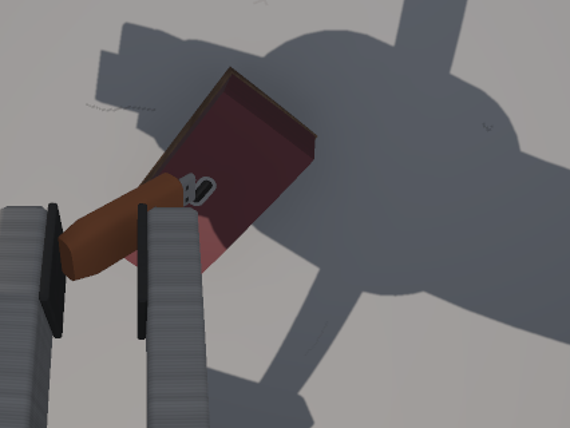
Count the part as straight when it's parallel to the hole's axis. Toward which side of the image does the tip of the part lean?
Right
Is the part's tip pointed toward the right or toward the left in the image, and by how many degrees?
Toward the right, 27.9°
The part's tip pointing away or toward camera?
toward
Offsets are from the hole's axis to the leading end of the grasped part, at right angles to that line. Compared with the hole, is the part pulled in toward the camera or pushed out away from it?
Pulled in
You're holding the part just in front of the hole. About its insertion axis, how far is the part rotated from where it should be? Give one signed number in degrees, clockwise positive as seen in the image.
-31.0°
